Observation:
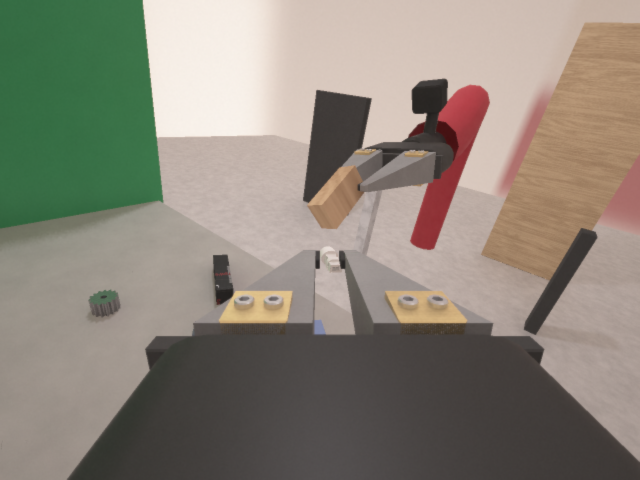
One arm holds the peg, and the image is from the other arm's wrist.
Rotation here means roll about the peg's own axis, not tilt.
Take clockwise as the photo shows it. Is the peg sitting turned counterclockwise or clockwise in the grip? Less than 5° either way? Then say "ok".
counterclockwise
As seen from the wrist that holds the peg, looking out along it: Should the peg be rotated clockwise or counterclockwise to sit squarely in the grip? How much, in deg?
13° counterclockwise
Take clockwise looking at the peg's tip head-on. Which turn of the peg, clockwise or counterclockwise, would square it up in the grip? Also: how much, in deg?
13° clockwise
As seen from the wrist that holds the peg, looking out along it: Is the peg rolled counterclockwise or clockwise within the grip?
clockwise
